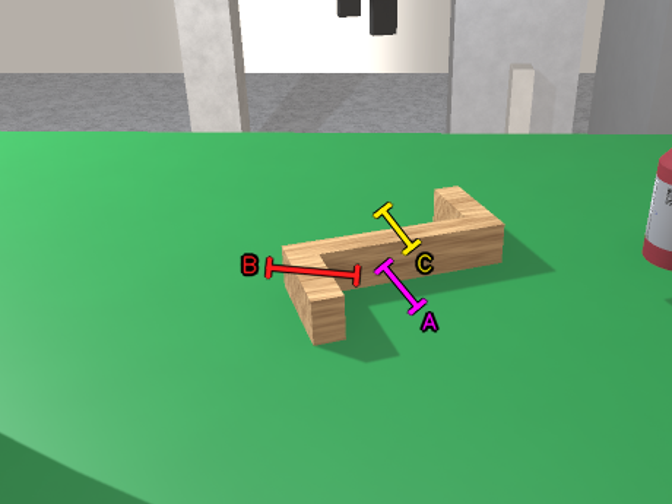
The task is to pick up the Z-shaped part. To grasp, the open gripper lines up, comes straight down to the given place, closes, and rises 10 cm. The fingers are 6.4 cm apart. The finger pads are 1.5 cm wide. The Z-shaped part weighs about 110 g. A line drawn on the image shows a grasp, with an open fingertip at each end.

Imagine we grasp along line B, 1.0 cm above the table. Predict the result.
A finger hits the Z-shaped part on the way in.
